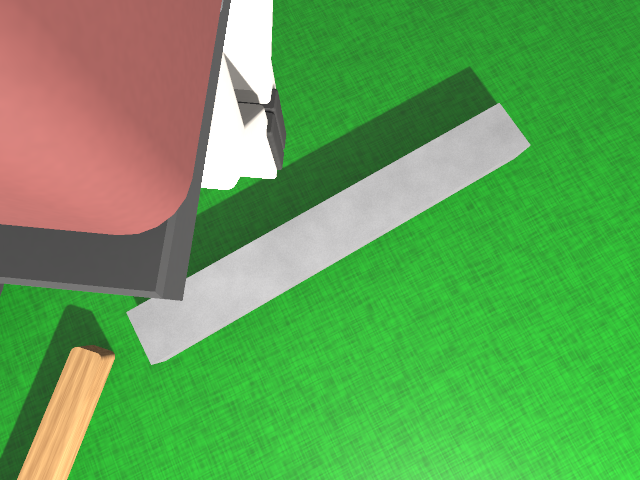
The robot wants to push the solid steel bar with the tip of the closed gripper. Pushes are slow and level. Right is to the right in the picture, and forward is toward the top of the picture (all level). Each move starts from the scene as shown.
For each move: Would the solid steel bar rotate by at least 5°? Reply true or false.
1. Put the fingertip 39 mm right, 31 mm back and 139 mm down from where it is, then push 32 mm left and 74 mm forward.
true
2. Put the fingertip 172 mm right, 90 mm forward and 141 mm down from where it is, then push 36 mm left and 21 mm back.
false
